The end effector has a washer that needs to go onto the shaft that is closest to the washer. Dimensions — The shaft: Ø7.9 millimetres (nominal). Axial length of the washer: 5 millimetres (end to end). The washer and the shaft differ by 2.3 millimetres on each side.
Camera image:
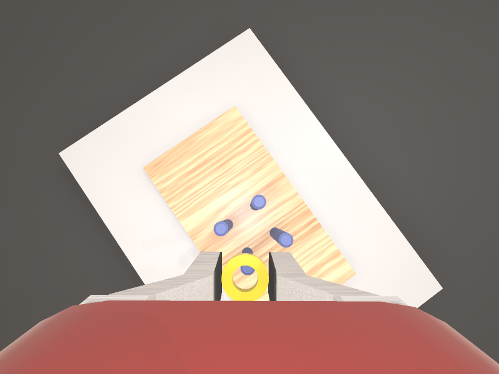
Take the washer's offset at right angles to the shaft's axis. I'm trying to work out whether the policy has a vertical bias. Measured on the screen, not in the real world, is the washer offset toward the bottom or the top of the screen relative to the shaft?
Bottom
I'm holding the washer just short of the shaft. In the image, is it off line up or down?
down
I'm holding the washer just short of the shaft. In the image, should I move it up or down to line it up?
up
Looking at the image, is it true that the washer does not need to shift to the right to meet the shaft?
No
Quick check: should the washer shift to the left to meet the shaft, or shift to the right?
It should shift to the right.
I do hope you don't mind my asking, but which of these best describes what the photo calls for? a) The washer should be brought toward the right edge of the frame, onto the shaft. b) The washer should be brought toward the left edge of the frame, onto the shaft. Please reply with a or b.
a
